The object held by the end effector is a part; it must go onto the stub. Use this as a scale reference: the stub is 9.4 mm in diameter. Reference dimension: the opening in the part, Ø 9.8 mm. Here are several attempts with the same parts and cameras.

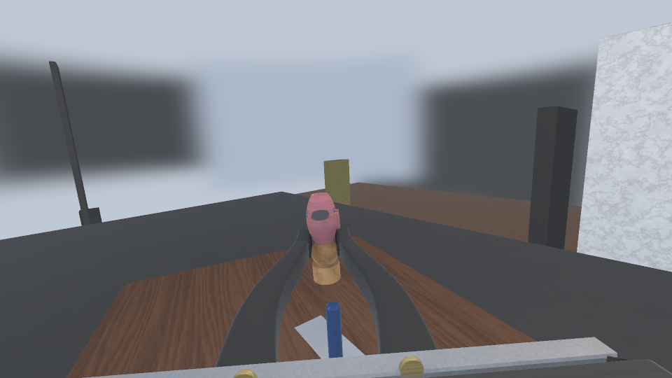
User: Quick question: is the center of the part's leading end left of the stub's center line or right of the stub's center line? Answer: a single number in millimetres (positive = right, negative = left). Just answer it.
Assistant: -2.5
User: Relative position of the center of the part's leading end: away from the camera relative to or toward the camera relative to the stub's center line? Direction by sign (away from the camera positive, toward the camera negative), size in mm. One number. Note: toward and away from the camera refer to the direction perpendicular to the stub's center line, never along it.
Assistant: -5.4
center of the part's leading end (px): (327, 278)

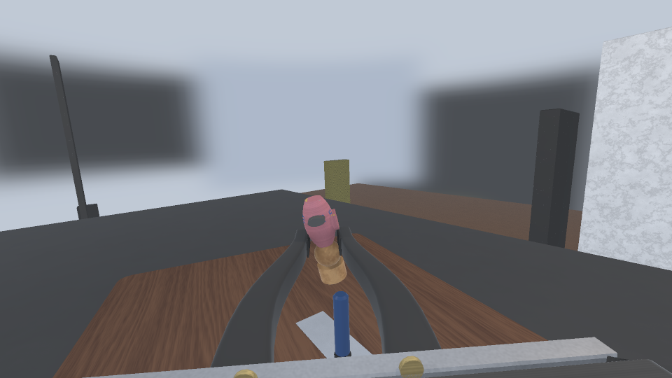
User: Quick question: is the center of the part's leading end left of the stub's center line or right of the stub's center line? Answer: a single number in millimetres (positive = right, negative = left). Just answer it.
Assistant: -3.6
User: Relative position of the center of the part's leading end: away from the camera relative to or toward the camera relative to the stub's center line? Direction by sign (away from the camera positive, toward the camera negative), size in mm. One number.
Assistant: 5.7
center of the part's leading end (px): (334, 276)

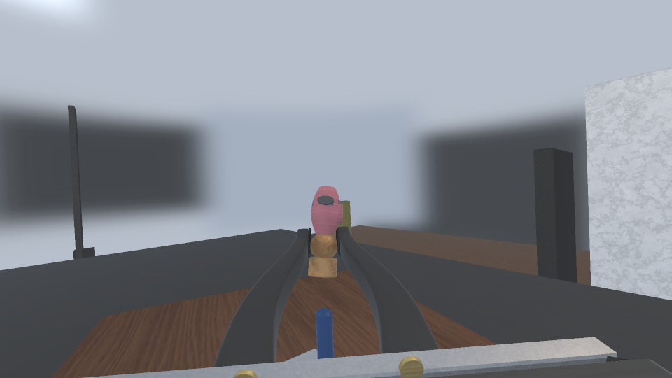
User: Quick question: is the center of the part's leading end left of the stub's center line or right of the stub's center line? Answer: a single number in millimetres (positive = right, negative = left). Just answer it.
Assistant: 0.0
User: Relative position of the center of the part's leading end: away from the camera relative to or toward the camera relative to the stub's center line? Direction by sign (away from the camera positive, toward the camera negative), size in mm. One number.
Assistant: 0.1
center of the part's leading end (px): (322, 276)

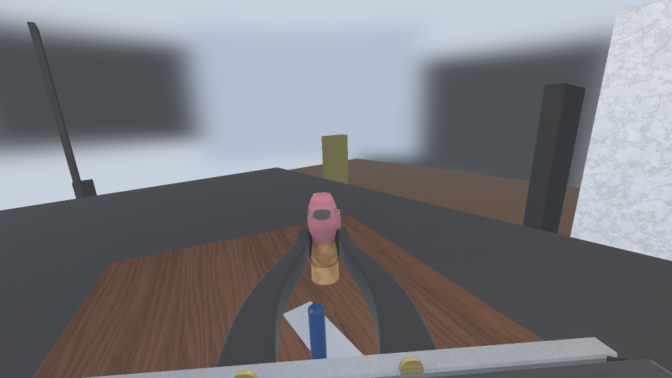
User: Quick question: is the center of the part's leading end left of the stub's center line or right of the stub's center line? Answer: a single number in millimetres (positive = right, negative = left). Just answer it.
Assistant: 6.3
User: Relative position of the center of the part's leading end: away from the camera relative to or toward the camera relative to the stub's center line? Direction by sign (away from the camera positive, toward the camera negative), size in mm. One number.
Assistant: 12.6
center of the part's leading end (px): (325, 278)

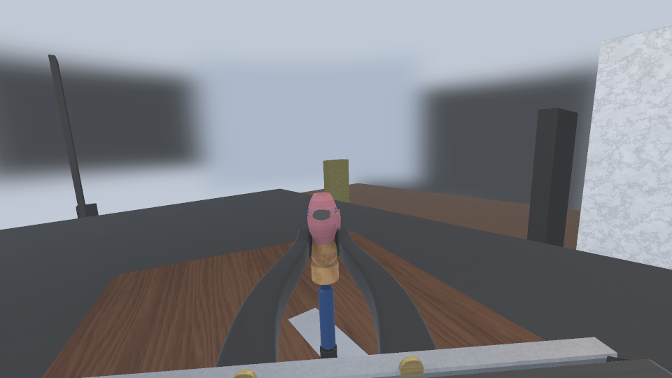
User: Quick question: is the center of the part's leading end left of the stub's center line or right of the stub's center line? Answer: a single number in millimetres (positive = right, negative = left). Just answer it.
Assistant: 0.0
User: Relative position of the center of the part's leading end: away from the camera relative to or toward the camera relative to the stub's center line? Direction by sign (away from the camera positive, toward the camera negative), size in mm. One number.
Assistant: 0.0
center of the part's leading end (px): (325, 278)

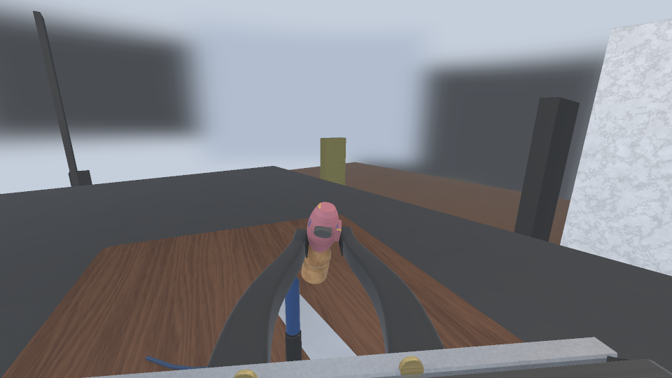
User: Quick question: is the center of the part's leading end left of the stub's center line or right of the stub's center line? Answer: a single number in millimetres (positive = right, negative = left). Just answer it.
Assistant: 14.1
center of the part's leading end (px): (314, 274)

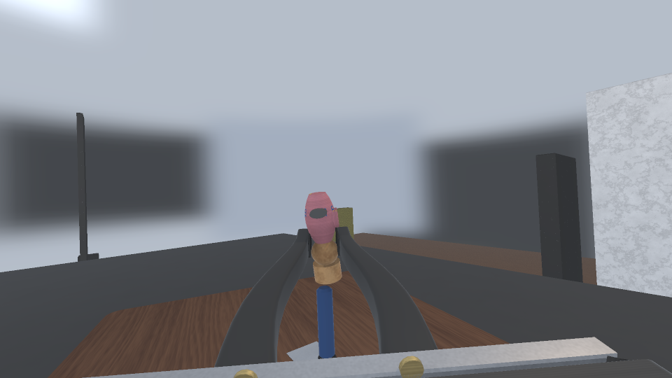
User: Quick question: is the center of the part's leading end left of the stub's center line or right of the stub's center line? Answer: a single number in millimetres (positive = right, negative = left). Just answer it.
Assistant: 2.8
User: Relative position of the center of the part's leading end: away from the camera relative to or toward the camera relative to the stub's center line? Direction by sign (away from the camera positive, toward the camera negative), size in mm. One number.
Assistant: 2.6
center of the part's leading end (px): (328, 278)

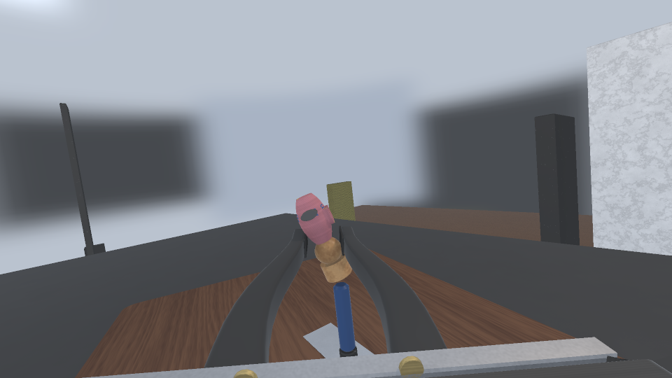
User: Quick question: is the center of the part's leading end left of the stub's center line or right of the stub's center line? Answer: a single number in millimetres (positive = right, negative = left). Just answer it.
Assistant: 0.0
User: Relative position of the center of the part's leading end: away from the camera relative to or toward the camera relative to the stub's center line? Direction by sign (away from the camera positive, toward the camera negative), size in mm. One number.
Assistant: 2.3
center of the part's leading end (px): (339, 274)
